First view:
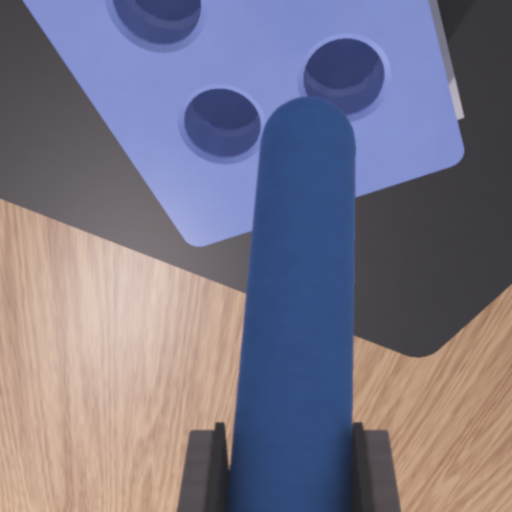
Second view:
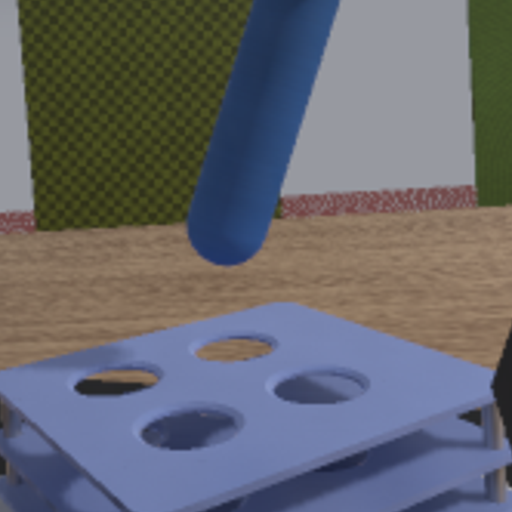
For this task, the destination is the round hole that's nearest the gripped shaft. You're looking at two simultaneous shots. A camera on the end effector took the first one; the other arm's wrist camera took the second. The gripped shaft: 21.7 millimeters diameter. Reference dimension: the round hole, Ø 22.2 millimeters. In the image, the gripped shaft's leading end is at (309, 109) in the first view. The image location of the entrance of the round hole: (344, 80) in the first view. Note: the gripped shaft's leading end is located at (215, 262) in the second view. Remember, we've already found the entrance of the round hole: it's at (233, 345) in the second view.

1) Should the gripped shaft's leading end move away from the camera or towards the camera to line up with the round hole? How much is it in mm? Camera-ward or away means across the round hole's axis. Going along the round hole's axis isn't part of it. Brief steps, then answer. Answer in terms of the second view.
The second view: leading end at (215, 262), round hole at (233, 345)
The first view: leading end at (309, 109), round hole at (344, 80)
Let g be the gap along the axis, d the offset away from the second view's camera, and s the offset to the right in the second view
s ≈ -3.5 mm
In the second view it looks 21.6 mm out along the axis: 0.95 g + 0.32 d = 21.6
In the first view it looks -8.7 mm across the axis (right is positive): 0.94 d - 0.35 s = -8.7
Solving: g = 26.3 mm, d = -10.6 mm
Answer: Away, 10.6 mm

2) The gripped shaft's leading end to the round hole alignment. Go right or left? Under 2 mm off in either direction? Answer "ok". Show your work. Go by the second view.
Leading end at (215, 262), round hole at (233, 345)
Gap along the axis ≈ 26.4 mm
Pushed straight in, it lands at (221, 359)
Its miss has a component of 12.7 px left
Scale that way ≈ 3.64 px/mm
Offset = 12.7 / 3.64 = 3.5 mm
Answer: Right

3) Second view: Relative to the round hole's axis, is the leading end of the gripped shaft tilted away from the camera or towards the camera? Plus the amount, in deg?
Towards, 1°

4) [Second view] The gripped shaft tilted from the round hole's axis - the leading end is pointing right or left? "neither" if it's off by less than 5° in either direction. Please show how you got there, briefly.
Leading end at (215, 262)
50 mm back along its center line: (270, 83)
If it were straight, that would be at (202, 76)
The difference has a component of 67.8 px right
At about 3.8 px/mm, that's 67.8 / 3.8 = 17.8 mm
Its rear end leans asin(17.8 / 50) = 21° that way, so its leading end points left
Answer: Left
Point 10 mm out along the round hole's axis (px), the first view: (346, 97)
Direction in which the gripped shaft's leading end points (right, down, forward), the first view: [0.06, -0.90, 0.43]
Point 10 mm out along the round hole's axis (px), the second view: (231, 310)
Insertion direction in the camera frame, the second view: [0.07, 1.00, 0.06]
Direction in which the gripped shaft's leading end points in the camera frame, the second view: [-0.29, 0.95, 0.06]
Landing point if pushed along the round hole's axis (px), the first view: (308, 61)

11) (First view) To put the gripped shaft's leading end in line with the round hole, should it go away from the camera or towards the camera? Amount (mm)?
Away, 6.4 mm

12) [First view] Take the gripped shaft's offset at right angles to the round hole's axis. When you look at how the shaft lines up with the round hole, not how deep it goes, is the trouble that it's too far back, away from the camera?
No
